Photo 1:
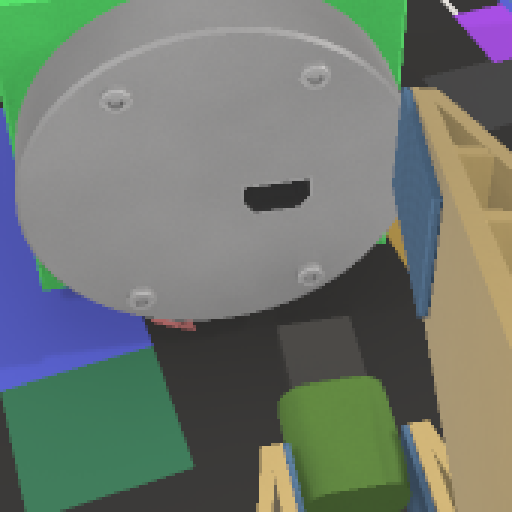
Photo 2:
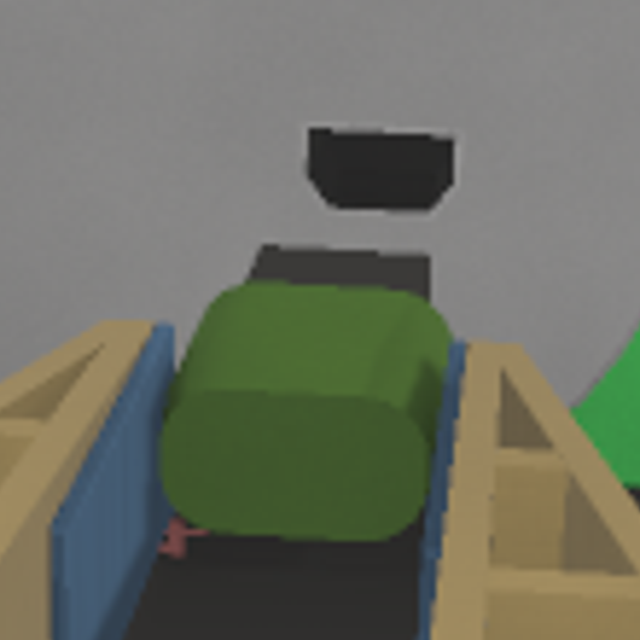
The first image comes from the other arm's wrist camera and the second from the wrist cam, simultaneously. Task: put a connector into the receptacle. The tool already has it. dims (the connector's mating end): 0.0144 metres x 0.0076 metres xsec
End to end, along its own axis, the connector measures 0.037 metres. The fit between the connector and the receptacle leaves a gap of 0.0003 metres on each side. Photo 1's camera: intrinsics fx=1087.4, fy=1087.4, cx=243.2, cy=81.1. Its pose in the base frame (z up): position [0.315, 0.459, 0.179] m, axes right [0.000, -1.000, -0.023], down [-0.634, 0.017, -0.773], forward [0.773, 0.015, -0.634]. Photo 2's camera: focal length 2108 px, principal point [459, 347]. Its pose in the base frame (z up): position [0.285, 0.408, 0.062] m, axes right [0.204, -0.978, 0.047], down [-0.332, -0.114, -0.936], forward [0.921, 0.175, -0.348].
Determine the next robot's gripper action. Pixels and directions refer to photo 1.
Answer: It's lined up and straight, so slide it straight in.

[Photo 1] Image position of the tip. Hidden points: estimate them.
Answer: [313, 332]

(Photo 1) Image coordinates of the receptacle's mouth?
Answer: [277, 196]

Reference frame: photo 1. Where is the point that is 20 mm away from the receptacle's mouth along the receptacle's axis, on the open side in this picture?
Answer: [294, 263]

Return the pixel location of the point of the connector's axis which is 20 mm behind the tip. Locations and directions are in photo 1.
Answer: [335, 419]

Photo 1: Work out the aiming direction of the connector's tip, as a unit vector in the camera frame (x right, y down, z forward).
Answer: [-0.16, -0.62, 0.76]

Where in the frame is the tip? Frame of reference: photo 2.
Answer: [345, 291]

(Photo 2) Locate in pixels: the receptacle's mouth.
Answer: [380, 171]

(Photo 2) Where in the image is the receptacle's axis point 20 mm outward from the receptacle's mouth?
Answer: [363, 229]

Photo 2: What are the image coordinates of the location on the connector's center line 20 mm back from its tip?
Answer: [320, 376]

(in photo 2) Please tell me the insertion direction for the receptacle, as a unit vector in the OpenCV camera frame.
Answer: [0.04, -0.35, 0.94]

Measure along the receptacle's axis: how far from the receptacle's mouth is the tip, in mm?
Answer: 38.2 mm

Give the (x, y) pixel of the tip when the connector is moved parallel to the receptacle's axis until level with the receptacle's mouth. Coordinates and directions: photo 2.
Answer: [380, 170]

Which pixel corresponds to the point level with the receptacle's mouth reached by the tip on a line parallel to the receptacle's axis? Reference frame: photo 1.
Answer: [277, 196]
